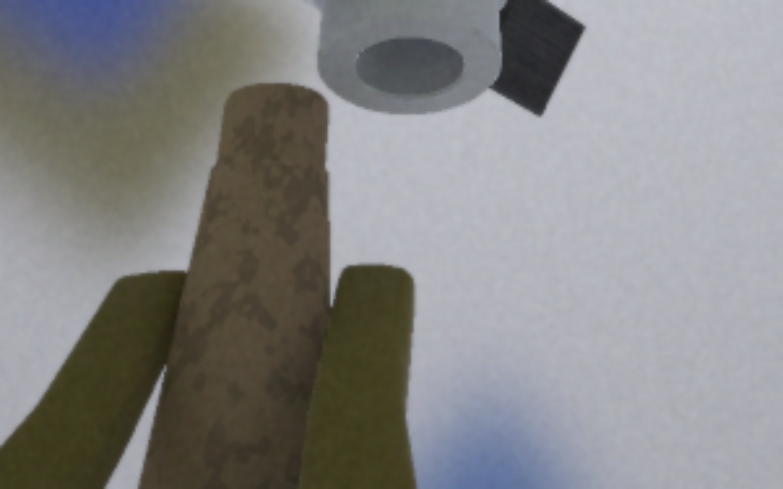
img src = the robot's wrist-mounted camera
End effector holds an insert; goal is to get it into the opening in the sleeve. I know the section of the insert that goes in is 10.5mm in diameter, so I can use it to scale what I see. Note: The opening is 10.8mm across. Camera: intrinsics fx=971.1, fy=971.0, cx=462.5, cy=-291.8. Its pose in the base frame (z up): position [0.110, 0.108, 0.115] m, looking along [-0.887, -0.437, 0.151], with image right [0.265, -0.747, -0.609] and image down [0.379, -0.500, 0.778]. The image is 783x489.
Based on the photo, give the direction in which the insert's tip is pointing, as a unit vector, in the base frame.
[-0.89, 0.08, -0.45]
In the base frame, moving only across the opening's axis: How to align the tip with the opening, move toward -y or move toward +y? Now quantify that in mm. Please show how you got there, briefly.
Move to the right ≈ 12.9 mm, along [0.20, -0.82, -0.54]
Move away from the viewer ≈ -5.7 mm, along [-0.29, -0.57, 0.76]
y: 12.9 × -0.82 + -5.7 × -0.57 = -7.3 mm
Final answer: -y, 7.3 mm
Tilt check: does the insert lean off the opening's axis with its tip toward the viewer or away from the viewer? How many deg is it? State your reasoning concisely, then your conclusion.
If it were straight, the insert would be seen about 61° from end-on
It's seen about 69° from end-on
Its rear end leans 69 - 61 = 8° away from the viewer, so its tip points toward the viewer
Final answer: toward, 8°
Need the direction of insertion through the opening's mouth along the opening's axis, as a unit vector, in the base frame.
[-0.93, 0.00, -0.36]
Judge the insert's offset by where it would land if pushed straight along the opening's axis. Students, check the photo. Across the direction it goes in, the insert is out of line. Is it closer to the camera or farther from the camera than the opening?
Farther
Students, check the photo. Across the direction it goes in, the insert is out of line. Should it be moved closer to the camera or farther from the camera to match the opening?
Closer
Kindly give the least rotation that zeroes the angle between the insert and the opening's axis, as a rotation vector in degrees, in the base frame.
[-2, 6, 4]
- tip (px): [277, 102]
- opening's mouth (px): [409, 69]
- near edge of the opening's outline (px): [414, 39]
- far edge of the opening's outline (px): [405, 97]
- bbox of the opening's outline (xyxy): [355, 39, 463, 97]
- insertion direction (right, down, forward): [-0.03, -0.63, 0.77]
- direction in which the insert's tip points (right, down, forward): [-0.02, -0.73, 0.69]
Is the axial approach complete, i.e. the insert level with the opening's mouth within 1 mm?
yes
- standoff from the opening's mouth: 0.7 mm
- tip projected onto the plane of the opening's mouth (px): [278, 95]
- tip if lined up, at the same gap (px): [409, 76]
